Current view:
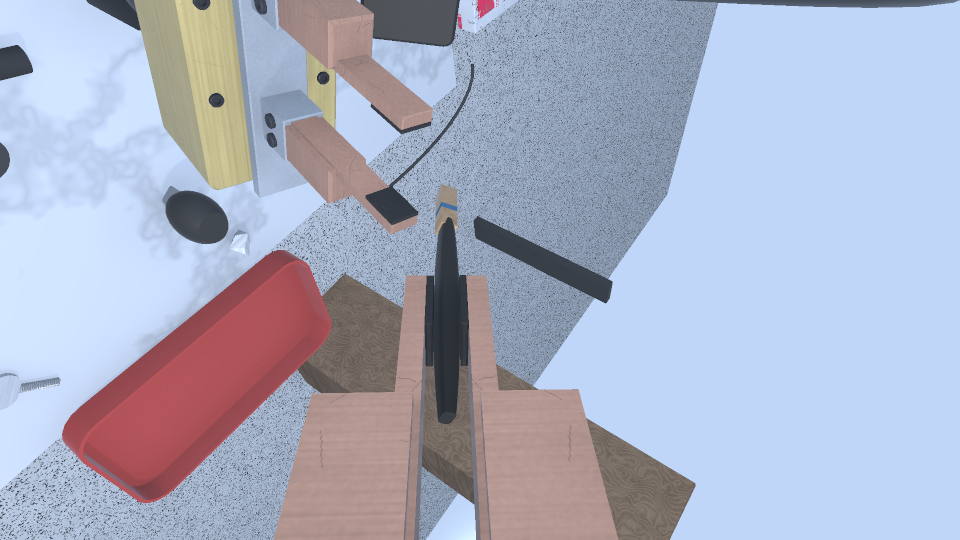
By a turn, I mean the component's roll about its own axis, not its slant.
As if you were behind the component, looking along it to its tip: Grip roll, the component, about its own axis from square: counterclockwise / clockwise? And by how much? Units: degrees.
clockwise, 21.8 degrees

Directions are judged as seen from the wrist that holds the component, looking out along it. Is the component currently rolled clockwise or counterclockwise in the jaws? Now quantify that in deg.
clockwise, 21.8 degrees

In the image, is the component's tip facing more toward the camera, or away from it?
away

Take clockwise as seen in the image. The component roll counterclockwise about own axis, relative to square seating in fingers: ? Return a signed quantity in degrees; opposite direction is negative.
-21.8

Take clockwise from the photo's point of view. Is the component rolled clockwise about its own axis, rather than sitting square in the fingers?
yes
